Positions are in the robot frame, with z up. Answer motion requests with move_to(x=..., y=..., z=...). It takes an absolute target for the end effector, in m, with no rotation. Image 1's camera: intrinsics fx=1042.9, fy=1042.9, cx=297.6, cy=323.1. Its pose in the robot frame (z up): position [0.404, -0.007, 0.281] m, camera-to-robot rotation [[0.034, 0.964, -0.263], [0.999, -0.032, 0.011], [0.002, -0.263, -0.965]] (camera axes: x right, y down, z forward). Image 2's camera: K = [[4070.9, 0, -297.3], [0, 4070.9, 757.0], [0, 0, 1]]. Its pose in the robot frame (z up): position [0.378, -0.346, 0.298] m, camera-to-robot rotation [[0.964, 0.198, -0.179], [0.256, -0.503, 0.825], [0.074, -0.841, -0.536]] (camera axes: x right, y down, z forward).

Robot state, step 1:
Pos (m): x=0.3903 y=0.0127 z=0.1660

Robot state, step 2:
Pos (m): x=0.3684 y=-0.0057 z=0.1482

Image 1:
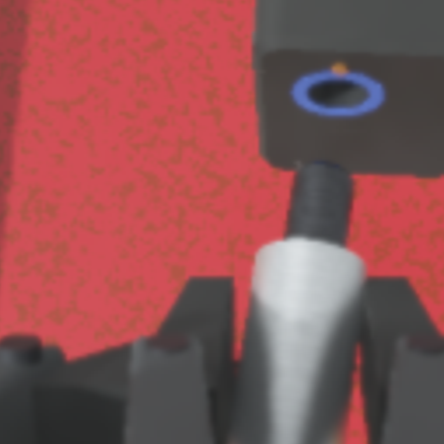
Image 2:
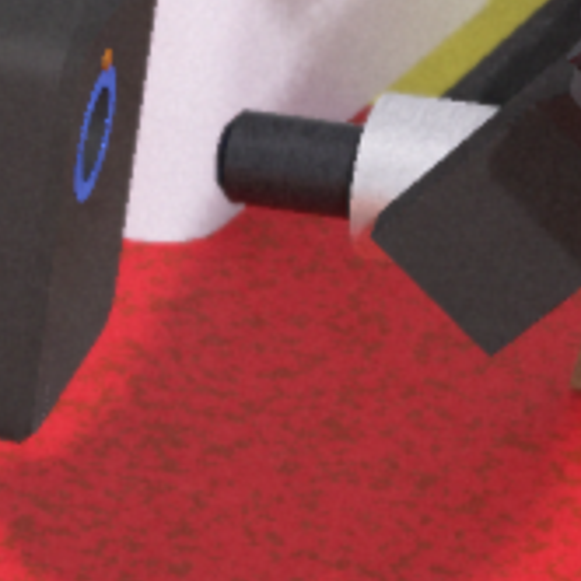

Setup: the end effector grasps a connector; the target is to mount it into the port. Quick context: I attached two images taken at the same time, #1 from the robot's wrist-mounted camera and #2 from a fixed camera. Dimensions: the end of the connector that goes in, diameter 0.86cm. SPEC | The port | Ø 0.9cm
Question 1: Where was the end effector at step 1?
x=0.3903 y=0.0127 z=0.1660
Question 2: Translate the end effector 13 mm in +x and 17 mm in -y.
move_to(x=0.3814, y=-0.0227, z=0.1482)
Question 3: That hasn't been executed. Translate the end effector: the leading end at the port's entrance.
move_to(x=0.3561, y=-0.0034, z=0.1470)
